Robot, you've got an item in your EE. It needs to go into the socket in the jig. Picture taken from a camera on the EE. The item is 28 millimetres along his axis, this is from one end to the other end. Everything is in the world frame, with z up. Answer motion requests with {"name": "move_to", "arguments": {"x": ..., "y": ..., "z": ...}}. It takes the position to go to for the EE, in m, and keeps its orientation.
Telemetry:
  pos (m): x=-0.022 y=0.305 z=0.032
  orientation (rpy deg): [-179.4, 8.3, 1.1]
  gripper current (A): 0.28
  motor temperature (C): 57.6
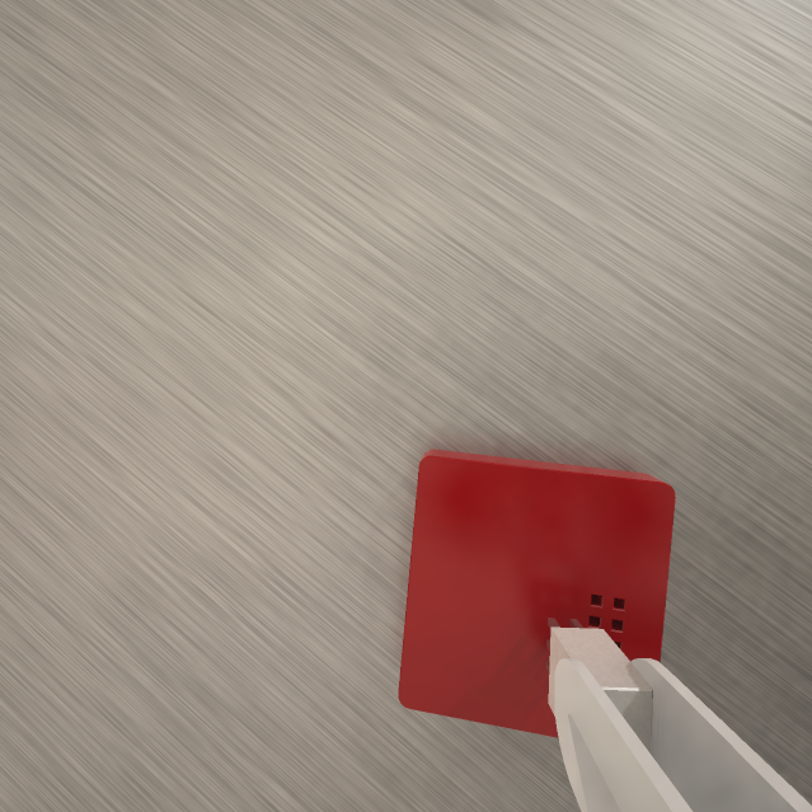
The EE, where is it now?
x=-0.022 y=0.305 z=0.032

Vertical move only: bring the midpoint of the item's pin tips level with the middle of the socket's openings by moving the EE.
{"name": "move_to", "arguments": {"x": -0.022, "y": 0.305, "z": 0.028}}
